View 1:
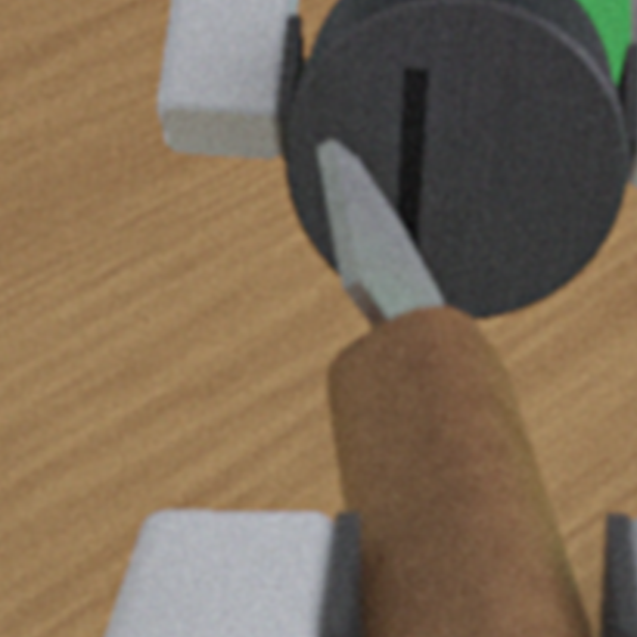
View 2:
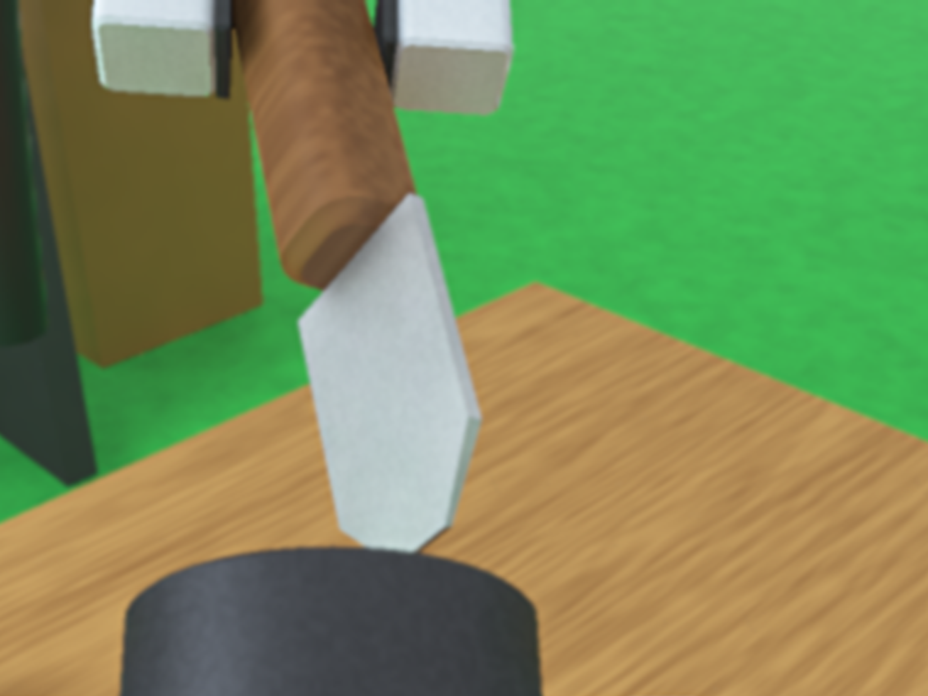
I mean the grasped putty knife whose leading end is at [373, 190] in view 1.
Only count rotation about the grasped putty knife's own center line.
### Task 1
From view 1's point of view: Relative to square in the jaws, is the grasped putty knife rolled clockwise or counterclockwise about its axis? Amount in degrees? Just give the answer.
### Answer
counterclockwise, 29 degrees

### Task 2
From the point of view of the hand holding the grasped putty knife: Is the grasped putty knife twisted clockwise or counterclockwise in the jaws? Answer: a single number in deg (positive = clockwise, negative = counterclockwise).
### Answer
-29

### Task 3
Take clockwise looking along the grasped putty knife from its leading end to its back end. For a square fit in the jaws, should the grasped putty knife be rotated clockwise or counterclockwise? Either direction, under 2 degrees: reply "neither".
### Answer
counterclockwise
